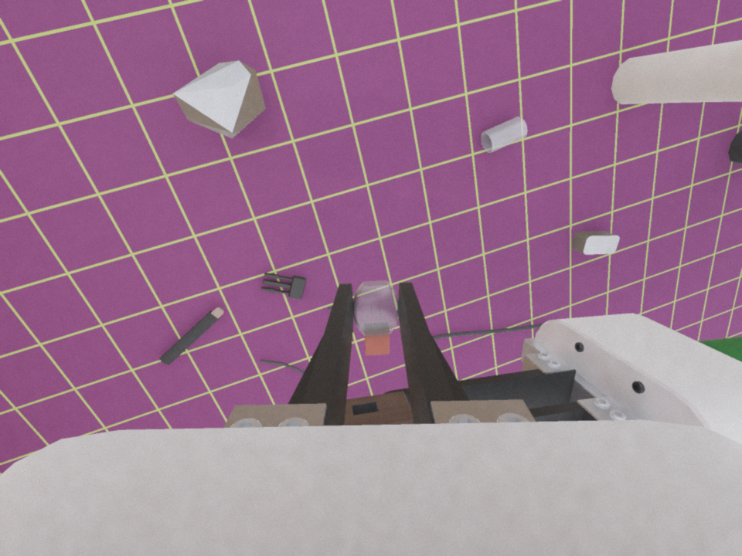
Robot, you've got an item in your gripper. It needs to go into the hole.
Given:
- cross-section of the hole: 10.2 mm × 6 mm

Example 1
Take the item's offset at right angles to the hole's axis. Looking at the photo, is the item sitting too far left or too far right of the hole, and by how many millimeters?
Too far right, 5.7 mm

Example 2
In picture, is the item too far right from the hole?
Yes

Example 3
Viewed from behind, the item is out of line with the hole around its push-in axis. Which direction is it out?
Clockwise

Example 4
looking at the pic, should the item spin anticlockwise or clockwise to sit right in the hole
anticlockwise

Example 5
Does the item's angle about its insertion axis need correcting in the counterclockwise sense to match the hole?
Yes.

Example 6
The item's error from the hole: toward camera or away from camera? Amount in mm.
Away from camera, 10.4 mm.

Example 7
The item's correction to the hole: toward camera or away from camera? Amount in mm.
Toward camera, 10.4 mm.

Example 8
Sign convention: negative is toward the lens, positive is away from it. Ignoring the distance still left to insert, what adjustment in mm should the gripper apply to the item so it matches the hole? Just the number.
-10.4
